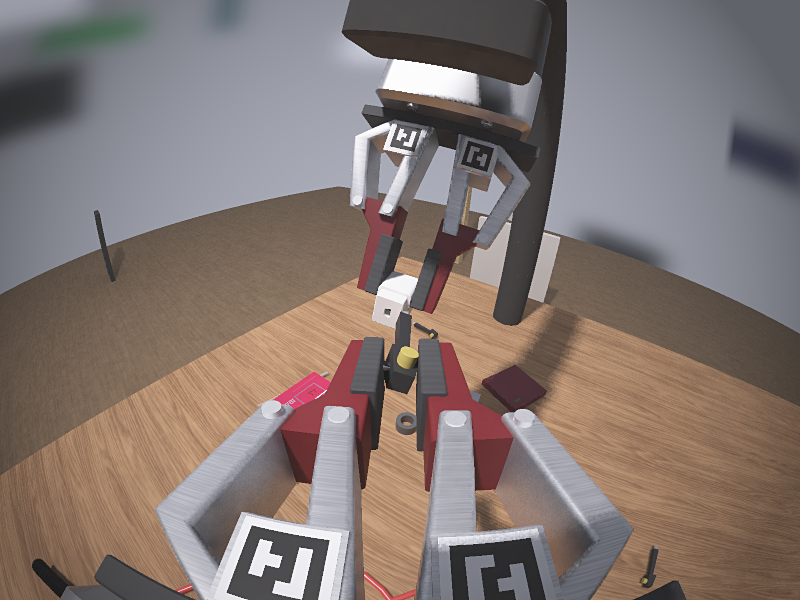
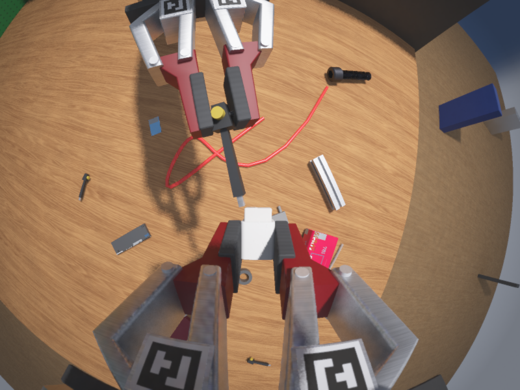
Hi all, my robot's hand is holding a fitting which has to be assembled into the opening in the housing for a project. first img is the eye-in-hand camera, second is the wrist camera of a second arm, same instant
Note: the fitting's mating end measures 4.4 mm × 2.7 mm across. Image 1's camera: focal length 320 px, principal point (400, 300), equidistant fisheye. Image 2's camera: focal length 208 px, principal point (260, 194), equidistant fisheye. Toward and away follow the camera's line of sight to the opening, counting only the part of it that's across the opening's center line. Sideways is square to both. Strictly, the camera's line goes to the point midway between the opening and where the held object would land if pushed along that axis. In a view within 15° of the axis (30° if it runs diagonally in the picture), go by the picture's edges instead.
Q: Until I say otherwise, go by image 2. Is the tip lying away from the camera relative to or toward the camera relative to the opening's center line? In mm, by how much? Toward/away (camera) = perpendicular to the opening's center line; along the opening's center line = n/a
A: toward, 2.0 mm
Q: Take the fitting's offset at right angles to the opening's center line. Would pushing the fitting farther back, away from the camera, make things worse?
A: No
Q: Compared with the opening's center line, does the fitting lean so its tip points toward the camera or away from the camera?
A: away
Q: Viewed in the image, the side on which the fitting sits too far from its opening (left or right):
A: Left
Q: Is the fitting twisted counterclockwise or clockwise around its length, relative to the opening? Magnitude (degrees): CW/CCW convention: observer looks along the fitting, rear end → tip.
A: Hard to tell from this view: probably between 12 degrees clockwise and 17 degrees counterclockwise. A closer look or another angle would help.
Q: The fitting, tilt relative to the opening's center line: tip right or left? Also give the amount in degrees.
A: right, 14 degrees
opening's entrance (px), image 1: (387, 312)
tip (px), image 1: (403, 314)
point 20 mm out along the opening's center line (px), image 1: (370, 337)
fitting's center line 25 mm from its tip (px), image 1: (402, 342)
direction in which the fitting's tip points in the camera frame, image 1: [0.03, -0.35, 0.93]
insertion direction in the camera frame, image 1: [0.30, -0.45, 0.84]
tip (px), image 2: (242, 205)
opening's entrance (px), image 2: (258, 207)
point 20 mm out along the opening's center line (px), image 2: (258, 167)
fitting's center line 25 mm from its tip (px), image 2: (230, 154)
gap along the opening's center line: 0.8 mm
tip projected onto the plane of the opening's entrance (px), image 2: (242, 207)
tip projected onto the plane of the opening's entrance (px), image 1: (404, 313)
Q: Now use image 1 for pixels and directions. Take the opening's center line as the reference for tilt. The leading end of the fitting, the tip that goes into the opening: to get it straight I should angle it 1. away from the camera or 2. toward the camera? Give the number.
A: 2
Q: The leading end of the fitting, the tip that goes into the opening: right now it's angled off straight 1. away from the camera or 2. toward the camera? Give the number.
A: 1
